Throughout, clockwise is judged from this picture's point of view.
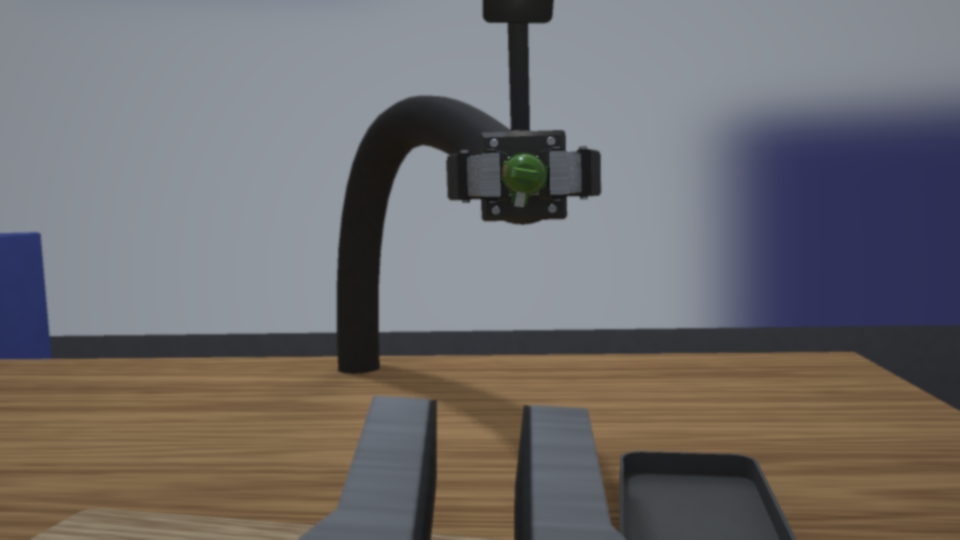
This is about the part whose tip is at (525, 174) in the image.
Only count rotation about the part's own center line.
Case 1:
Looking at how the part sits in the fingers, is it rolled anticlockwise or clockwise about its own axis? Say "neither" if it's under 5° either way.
Clockwise

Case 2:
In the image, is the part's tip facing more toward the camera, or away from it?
Toward

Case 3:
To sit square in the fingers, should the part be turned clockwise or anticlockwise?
Anticlockwise
